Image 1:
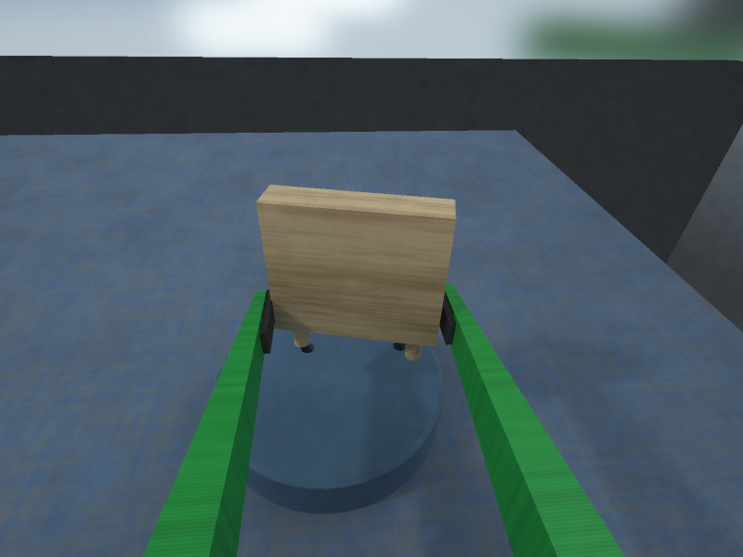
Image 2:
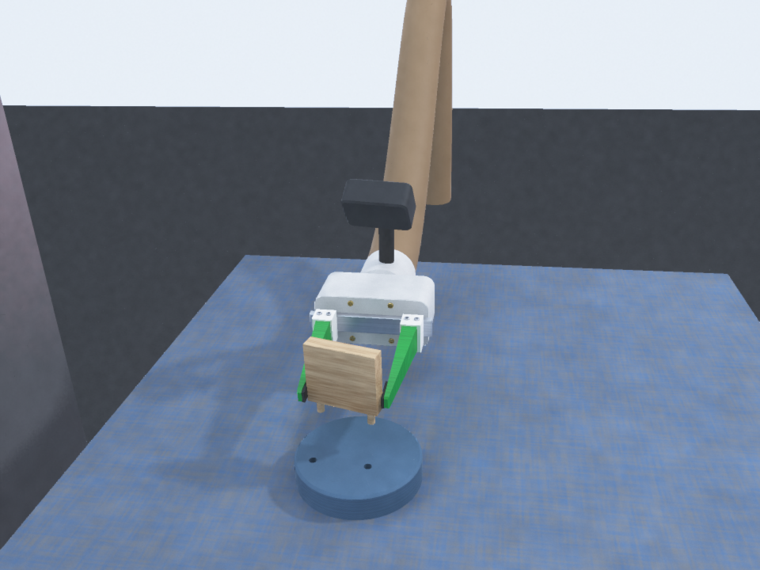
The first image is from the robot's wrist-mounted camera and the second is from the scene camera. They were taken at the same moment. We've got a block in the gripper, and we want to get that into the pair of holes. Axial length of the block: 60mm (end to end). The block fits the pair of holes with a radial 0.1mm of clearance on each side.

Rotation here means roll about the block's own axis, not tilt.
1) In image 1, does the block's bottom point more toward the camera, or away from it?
away
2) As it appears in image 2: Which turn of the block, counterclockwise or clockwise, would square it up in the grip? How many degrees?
13° counterclockwise
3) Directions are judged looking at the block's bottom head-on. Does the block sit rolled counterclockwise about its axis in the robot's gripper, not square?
yes
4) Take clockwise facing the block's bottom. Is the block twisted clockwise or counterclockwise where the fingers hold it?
counterclockwise
